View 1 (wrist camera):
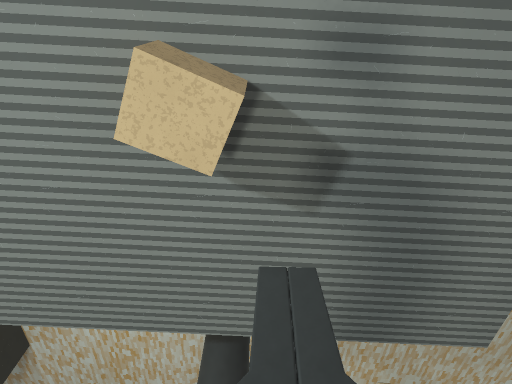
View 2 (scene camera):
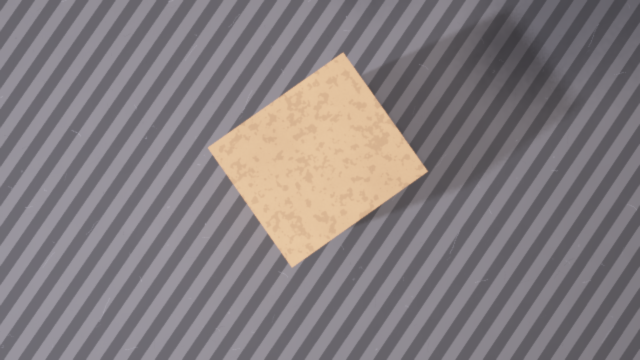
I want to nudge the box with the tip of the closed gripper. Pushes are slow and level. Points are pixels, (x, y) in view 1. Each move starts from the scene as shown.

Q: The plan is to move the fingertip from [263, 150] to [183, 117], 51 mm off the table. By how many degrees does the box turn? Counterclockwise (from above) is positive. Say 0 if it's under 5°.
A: 0

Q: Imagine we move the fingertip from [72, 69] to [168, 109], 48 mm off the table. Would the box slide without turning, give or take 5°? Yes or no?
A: Yes

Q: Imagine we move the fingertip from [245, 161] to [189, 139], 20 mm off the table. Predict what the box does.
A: It slides, and turns clockwise by about 30° (seen from above).

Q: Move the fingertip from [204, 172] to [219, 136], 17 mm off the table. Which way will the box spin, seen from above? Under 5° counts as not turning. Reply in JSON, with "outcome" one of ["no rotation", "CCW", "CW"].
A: {"outcome": "CCW"}

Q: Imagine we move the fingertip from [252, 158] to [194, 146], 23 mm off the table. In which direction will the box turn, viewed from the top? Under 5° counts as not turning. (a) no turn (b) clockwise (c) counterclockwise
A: b

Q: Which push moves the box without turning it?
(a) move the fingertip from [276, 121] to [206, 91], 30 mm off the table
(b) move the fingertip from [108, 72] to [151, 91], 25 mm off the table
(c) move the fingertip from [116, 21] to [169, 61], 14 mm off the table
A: (b)
